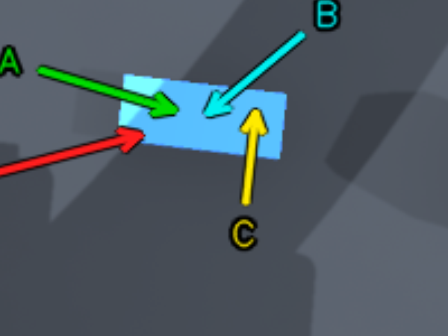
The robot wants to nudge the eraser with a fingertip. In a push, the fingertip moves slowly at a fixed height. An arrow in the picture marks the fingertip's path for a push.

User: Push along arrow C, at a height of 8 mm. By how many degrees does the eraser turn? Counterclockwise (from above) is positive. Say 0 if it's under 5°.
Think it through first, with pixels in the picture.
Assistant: The push goes from [245, 201] to [255, 113].
In the picture, it goes mostly up.
The center of mass is at [201, 117].
The push's line passes right of the center of mass.
Pushing up, right of the center of mass, turns it counterclockwise.
Answer: 31
